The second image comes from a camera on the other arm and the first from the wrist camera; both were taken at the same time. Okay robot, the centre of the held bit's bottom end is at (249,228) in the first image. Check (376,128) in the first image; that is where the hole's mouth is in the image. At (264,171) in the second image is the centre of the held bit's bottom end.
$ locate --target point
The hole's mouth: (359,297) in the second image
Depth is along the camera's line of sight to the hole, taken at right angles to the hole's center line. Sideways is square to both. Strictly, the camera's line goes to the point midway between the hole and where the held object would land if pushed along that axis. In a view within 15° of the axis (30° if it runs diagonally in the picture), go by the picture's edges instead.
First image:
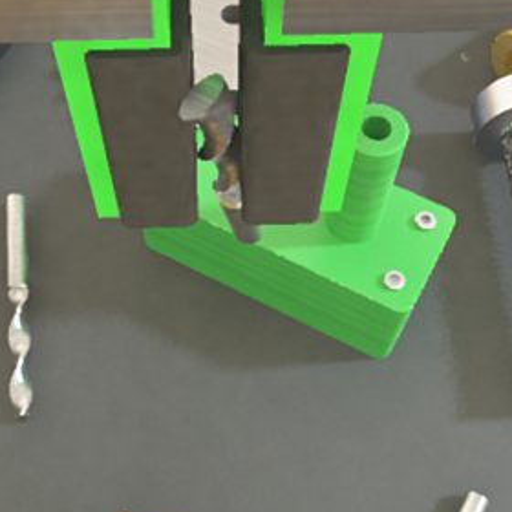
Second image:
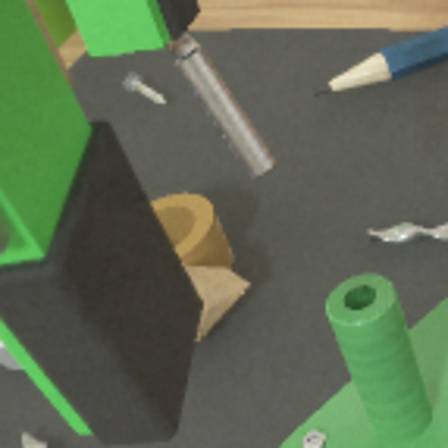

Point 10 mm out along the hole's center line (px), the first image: (387,88)
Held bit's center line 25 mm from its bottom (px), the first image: (234,187)
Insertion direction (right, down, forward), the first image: [0.01, 0.39, 0.92]
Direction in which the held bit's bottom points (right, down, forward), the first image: [0.11, 0.06, 0.99]
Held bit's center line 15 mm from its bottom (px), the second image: (218,101)
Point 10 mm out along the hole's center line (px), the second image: (343,250)
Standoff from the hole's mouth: 6.9 mm
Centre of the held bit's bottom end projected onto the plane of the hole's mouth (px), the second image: (275,201)
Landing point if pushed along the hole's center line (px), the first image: (248,251)

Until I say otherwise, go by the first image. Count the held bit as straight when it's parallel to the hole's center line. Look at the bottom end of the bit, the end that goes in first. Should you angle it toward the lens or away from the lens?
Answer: toward

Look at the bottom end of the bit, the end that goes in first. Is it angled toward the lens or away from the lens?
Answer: away

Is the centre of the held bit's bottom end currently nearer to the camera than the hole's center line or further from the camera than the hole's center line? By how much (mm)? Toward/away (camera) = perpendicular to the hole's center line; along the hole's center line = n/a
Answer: Nearer, 27.9 mm

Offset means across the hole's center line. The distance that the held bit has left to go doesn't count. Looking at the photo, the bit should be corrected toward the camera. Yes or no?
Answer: No

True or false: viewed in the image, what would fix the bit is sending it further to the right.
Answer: True

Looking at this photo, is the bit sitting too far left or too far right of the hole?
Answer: It's sitting too far left.
